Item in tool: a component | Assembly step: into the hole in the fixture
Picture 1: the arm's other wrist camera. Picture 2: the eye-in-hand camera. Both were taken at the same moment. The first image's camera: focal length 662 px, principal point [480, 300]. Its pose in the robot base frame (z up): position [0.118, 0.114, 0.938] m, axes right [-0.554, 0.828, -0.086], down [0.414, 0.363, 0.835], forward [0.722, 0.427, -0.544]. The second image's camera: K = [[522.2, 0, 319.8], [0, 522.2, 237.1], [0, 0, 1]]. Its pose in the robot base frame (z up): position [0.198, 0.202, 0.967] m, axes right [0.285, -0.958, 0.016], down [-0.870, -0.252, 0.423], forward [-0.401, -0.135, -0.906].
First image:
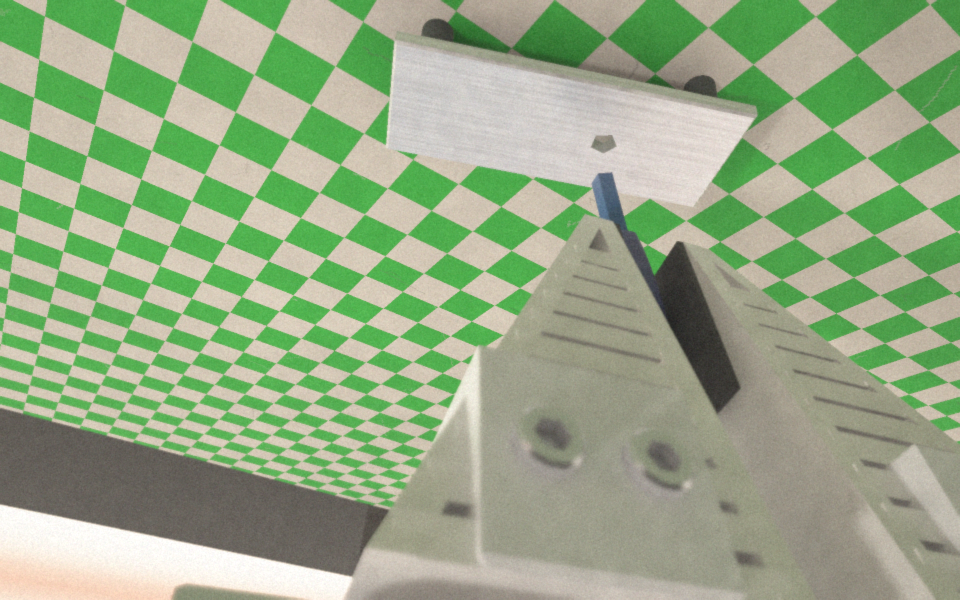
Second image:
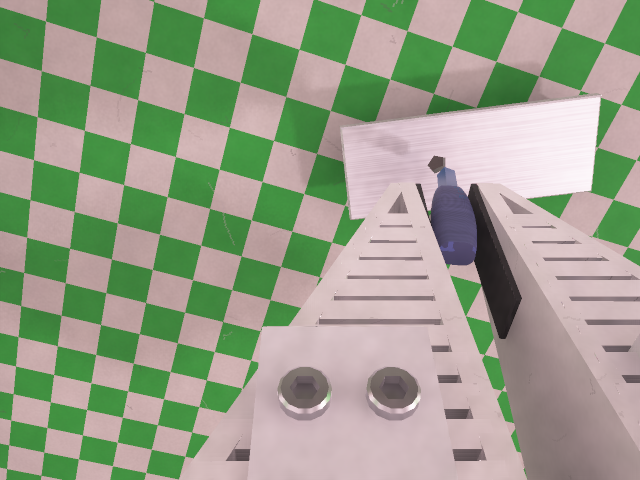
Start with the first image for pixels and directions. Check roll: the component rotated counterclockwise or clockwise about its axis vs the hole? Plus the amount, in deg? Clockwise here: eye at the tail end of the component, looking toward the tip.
8° clockwise
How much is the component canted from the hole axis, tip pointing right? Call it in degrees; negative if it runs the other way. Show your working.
Tip at [603, 179]
10 mm back along its center line: [616, 231]
If it were straight, that would be at [604, 230]
The difference has a component of 12.4 px right
At about 7.05 px/mm, that's 12.4 / 7.05 = 1.8 mm
Its tail end leans asin(1.8 / 10) = 10° that way, so its tip points left
So: -10
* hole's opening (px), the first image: [603, 143]
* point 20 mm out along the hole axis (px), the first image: [606, 242]
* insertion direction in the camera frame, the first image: [0.09, -0.83, 0.54]
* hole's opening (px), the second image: [437, 164]
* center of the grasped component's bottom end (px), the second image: [446, 175]
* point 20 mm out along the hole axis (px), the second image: [461, 196]
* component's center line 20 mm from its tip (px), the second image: [451, 214]
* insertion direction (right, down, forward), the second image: [-0.02, -0.42, 0.91]
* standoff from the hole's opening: 7.7 mm
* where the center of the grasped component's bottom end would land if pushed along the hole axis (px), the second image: [438, 163]
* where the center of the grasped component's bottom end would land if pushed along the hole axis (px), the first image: [602, 143]
